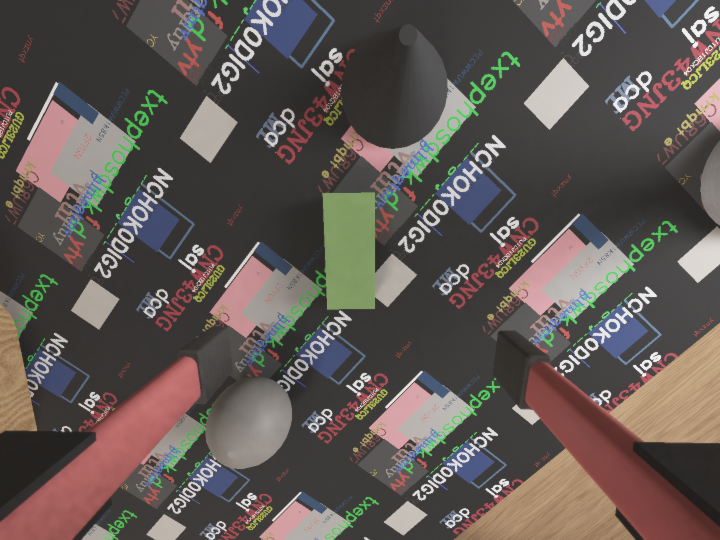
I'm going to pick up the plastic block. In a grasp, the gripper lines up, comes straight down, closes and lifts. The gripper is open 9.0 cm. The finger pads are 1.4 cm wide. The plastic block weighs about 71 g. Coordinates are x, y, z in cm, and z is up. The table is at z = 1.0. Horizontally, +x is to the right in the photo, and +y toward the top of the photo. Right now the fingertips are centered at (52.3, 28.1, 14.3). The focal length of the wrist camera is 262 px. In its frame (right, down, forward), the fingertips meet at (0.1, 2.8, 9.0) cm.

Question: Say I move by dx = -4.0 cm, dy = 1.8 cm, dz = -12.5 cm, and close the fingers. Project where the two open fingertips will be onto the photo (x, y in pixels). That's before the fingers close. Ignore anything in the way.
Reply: (256, 248) and (368, 249)

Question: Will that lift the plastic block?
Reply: No.

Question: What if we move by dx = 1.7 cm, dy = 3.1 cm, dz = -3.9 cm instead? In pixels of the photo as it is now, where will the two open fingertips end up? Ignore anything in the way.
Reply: (303, 247) and (497, 248)

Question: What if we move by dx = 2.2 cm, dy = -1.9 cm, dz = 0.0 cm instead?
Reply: (299, 398) and (552, 402)
